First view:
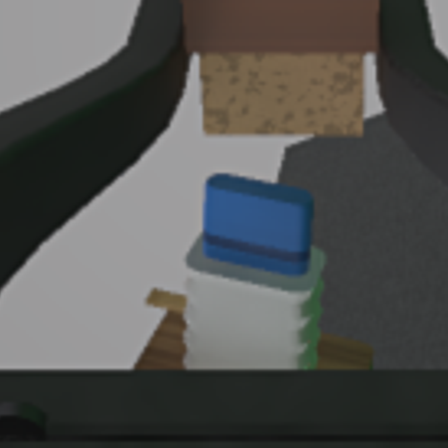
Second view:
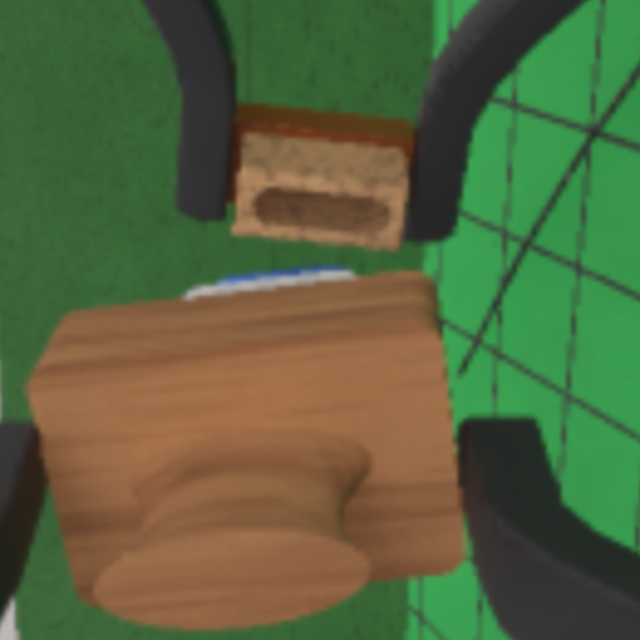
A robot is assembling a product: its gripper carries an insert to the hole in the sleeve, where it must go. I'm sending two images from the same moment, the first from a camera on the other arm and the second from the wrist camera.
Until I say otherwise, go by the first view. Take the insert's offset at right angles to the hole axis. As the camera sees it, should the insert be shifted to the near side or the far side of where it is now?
the near side

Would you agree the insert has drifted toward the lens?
No

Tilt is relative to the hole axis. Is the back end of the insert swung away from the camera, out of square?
No

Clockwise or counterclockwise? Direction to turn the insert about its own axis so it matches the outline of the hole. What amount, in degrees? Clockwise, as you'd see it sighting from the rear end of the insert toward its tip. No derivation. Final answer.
14.8° clockwise

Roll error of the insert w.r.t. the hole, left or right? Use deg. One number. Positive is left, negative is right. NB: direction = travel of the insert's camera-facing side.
14.8

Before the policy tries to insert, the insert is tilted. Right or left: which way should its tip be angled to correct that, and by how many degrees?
Left, 3.8 degrees

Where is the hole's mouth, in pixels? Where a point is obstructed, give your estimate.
(284, 119)

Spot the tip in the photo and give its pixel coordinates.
(258, 188)

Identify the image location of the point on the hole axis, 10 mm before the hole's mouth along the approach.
(285, 172)

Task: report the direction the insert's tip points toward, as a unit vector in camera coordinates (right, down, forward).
[0.06, -0.91, -0.41]

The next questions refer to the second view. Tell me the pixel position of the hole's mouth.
(321, 211)

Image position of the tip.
(283, 288)

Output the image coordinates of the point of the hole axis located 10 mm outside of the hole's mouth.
(322, 240)

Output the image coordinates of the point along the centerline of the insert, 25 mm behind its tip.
(270, 362)

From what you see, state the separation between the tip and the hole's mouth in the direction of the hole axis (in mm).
16.5

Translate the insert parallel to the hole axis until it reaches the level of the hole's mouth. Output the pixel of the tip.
(285, 237)

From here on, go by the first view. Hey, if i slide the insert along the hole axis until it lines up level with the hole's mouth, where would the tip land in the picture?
(256, 102)

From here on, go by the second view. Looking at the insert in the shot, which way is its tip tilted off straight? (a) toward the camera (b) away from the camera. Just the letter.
b

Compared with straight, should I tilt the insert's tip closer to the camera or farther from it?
Closer to the camera.
